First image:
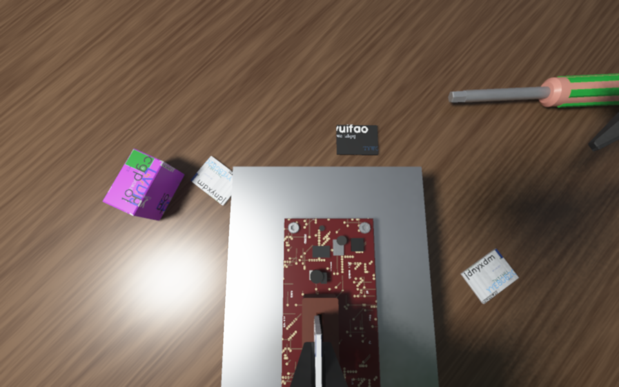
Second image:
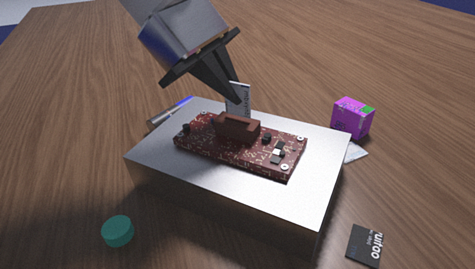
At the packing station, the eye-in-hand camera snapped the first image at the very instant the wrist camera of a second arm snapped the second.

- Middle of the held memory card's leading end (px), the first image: (316, 343)
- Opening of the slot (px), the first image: (320, 341)
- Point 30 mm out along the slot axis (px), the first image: (323, 365)
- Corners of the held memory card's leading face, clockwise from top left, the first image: (314, 315), (318, 315), (319, 371), (314, 371)
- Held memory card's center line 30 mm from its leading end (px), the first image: (318, 368)
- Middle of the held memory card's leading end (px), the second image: (238, 115)
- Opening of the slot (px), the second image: (236, 120)
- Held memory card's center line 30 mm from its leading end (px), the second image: (236, 85)
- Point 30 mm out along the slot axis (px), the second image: (235, 90)
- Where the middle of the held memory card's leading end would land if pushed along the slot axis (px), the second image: (238, 119)
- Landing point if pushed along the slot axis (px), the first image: (316, 340)
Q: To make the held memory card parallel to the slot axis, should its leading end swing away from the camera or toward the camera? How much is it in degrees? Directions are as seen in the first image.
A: 0 degrees
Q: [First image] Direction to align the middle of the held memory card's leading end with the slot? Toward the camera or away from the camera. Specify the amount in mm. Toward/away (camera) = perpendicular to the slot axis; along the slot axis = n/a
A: Away, 0.7 mm
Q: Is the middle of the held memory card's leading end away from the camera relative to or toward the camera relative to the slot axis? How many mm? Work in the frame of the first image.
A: Toward, 0.7 mm
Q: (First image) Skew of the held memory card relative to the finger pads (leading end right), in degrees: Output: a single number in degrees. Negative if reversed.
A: 0
